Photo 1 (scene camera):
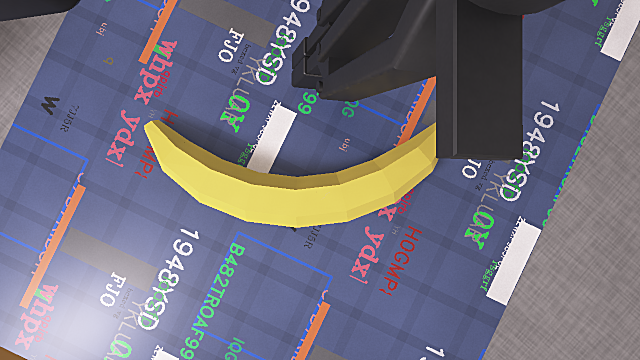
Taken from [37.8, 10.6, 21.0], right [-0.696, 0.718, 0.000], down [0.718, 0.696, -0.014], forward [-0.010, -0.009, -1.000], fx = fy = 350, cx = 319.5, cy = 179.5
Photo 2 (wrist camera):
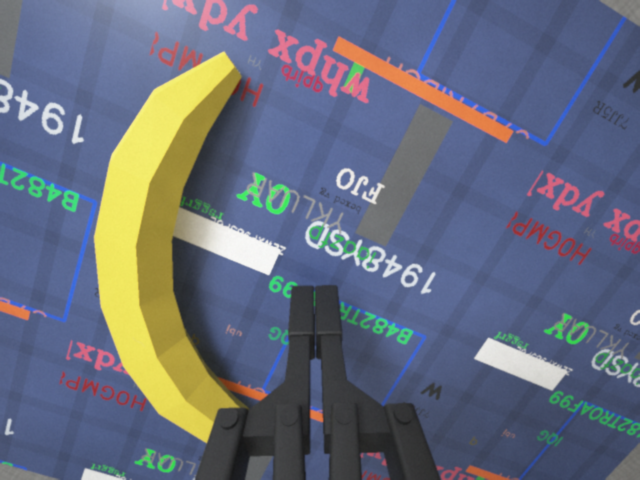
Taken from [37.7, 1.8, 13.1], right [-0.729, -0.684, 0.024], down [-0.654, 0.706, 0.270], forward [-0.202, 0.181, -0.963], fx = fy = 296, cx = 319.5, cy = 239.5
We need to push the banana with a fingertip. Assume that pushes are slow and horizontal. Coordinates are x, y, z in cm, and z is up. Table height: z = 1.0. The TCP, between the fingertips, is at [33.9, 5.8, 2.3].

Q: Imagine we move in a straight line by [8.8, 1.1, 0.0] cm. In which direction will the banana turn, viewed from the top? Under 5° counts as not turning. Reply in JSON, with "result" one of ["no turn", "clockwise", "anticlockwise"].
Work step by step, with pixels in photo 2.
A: The push goes from [314, 298] to [110, 164].
In photo 2, it goes mostly left.
The center of mass is at [166, 290].
The push's line passes above the center of mass.
Pushing left, above the center of mass, turns it counterclockwise.
Answer: {"result": "anticlockwise"}
